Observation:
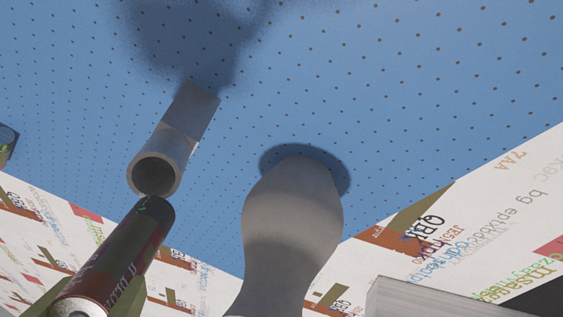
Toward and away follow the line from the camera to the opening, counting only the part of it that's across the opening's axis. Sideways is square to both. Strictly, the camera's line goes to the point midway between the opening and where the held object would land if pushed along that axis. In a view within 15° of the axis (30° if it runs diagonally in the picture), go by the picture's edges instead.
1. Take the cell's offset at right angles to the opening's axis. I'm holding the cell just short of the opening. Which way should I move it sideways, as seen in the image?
Left.
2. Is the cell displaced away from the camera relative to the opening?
Yes
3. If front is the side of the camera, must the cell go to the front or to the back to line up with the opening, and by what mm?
To the front, 9 mm.
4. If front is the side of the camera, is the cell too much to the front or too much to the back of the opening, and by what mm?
Too much to the back, 9 mm.
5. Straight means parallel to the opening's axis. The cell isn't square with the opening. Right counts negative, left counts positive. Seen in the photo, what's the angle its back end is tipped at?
6°
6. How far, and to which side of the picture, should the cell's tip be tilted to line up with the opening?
6° to the left
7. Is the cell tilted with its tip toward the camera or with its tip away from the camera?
It's tilted 4° with its tip toward the camera.
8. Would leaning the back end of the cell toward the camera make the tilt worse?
No
